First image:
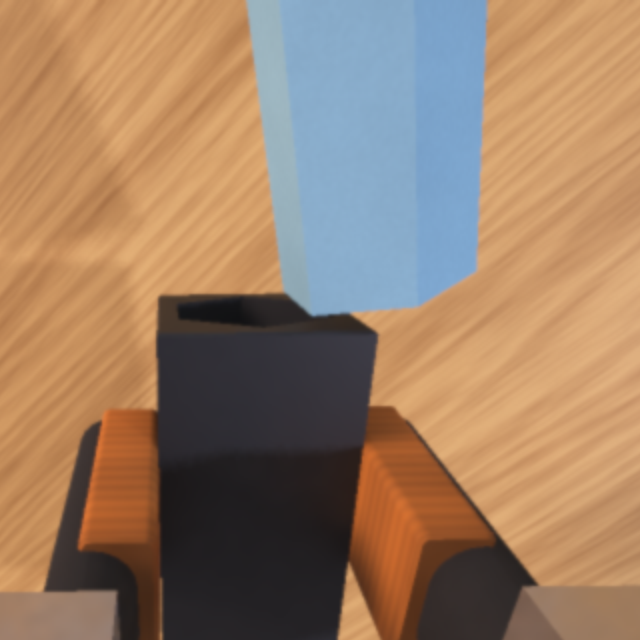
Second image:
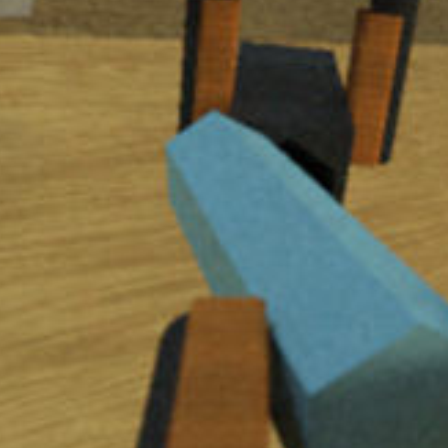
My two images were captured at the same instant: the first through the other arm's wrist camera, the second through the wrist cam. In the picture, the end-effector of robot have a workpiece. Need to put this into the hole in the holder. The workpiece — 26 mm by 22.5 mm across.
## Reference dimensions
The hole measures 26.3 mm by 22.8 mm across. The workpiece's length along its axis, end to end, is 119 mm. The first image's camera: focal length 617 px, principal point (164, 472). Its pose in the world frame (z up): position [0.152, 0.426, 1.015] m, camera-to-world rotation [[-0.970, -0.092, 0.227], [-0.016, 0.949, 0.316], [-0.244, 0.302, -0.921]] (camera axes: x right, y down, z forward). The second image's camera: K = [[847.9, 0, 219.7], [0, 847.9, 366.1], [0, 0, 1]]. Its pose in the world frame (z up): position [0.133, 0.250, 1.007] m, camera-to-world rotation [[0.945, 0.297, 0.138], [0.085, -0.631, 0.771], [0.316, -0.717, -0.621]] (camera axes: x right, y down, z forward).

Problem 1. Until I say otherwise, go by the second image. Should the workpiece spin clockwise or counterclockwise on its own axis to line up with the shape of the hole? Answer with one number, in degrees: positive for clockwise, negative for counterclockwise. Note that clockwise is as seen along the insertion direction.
7
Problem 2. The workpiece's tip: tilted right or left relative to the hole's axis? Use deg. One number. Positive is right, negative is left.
-13
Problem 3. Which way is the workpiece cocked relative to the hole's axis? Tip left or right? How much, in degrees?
13° left
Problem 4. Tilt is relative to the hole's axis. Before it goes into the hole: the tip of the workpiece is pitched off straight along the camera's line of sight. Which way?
Away from the lens
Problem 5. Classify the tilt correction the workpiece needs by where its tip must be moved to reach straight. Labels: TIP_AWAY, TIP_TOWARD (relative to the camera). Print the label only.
TIP_TOWARD
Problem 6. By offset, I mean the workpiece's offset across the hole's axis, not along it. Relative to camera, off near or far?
Near
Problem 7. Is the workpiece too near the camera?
Yes
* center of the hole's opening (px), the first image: (251, 310)
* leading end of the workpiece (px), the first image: (373, 281)
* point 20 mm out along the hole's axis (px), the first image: (258, 165)
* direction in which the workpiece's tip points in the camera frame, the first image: [0.23, 0.82, 0.52]
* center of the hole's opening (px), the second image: (283, 193)
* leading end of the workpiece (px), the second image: (216, 169)
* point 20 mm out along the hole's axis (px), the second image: (285, 227)
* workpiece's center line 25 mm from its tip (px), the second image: (237, 198)
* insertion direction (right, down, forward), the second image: [0.05, -0.54, 0.84]
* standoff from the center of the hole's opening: 4.8 mm
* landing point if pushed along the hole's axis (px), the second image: (217, 161)
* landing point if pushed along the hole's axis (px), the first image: (369, 316)
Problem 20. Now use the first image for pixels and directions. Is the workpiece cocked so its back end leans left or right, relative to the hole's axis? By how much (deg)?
10° left
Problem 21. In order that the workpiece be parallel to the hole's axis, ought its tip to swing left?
yes
